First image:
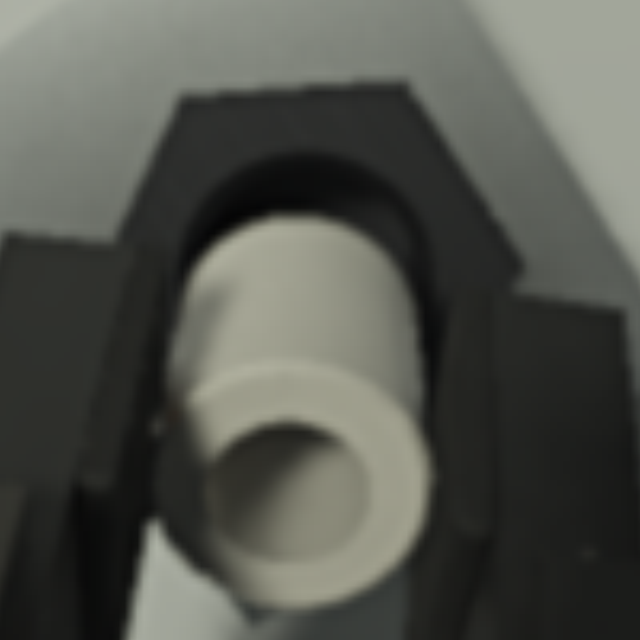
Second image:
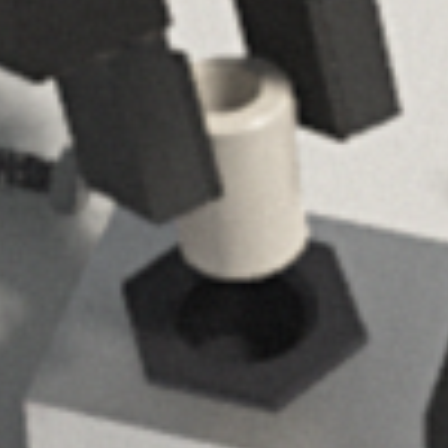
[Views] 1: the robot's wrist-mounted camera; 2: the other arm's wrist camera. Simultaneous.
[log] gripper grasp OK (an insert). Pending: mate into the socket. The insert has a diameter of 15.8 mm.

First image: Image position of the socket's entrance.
(305, 279)
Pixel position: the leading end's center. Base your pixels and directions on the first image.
(297, 328)
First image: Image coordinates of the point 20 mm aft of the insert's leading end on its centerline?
(290, 472)
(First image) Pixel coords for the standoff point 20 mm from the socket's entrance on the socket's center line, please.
(294, 352)
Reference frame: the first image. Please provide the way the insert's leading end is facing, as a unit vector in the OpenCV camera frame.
[0.01, -0.48, 0.88]
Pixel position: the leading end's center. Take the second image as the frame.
(243, 235)
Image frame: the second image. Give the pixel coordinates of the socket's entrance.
(243, 306)
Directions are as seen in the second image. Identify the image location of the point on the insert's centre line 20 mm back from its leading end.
(226, 107)
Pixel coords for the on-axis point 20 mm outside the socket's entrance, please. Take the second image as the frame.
(245, 197)
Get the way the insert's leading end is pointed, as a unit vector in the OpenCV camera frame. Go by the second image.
[0.15, 0.74, 0.66]
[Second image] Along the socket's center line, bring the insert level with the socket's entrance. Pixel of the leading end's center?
(242, 304)
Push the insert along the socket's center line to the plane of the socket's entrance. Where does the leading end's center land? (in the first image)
(304, 283)
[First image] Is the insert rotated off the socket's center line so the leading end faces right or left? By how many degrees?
Left, 1°
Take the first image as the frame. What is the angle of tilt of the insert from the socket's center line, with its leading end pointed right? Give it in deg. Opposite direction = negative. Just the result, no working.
-1
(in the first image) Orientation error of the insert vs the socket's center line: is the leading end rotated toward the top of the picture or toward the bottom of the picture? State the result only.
Up
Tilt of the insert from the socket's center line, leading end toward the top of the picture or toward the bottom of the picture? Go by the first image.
Up
